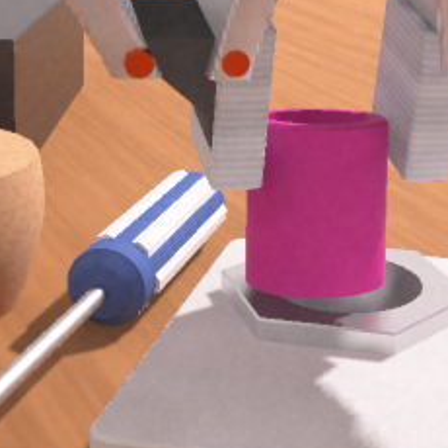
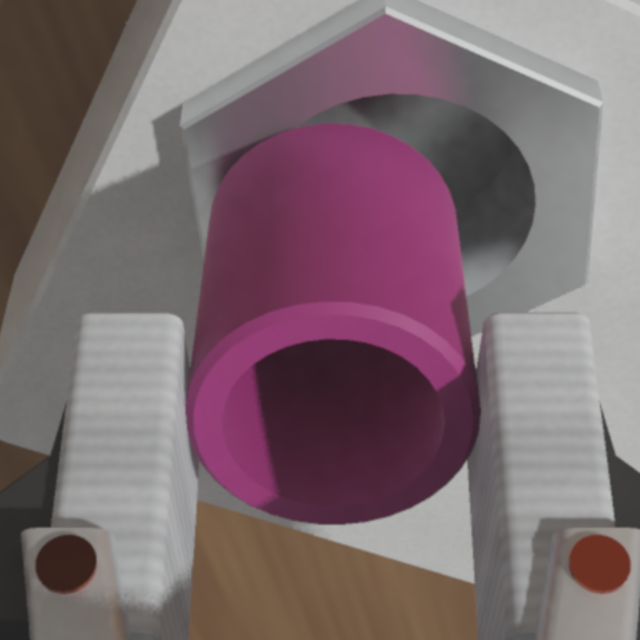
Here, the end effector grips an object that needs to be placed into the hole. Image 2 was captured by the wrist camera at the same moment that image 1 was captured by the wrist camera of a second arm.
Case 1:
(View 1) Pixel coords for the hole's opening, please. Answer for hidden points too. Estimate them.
(345, 281)

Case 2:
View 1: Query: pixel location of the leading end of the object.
(315, 278)

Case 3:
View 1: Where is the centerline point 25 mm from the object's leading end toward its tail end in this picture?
(317, 143)

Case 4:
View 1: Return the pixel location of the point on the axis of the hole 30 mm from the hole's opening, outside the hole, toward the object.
(354, 125)

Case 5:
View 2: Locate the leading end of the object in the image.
(332, 232)

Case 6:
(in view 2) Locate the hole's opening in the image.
(394, 211)

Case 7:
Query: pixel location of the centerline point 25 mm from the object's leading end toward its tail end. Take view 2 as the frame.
(333, 389)

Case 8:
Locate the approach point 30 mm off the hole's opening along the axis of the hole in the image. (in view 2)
(405, 430)

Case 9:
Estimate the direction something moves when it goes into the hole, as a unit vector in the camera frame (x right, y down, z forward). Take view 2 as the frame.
[0.00, -0.70, 0.72]

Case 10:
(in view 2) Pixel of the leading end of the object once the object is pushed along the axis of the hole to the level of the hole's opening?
(332, 222)

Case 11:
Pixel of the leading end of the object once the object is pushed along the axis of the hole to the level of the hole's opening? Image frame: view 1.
(314, 287)

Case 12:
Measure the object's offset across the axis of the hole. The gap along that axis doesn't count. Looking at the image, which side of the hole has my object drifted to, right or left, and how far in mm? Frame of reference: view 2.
Left, 6.4 mm

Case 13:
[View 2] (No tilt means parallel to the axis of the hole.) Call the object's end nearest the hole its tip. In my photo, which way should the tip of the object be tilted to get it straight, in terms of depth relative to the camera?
Toward the camera

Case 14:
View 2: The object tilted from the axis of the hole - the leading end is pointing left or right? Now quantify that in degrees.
0 deg

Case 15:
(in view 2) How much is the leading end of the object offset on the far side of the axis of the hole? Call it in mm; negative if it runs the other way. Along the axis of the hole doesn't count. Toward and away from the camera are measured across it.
1.3

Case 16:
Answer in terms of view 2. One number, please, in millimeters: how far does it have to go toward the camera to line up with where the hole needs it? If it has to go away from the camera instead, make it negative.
+1.3 mm
